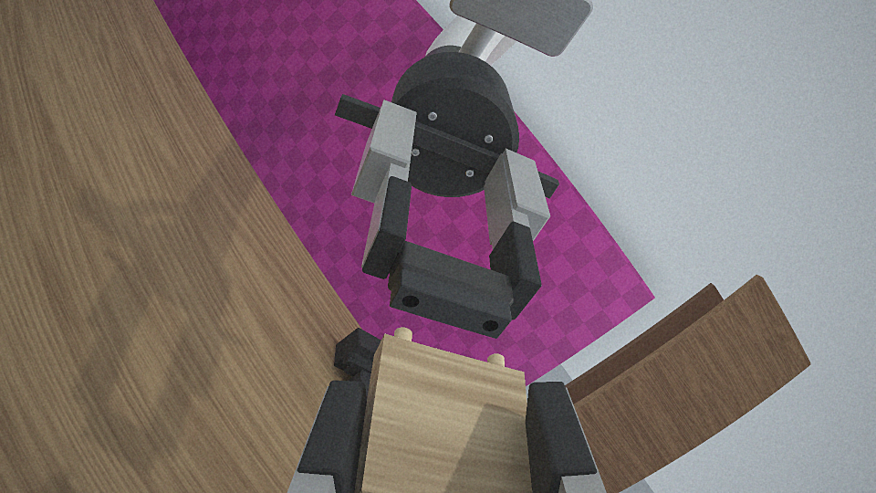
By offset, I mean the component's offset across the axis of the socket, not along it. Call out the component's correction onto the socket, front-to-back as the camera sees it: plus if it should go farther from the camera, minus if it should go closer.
+9.2 mm

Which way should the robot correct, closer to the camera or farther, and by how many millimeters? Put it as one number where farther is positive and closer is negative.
+9.2 mm

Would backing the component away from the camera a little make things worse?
No

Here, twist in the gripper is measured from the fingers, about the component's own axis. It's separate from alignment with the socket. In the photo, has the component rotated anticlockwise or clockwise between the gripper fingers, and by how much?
It has rotated 21.7° clockwise between the fingers.

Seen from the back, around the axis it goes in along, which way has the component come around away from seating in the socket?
Counterclockwise

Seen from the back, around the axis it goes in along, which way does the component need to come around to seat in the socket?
Clockwise
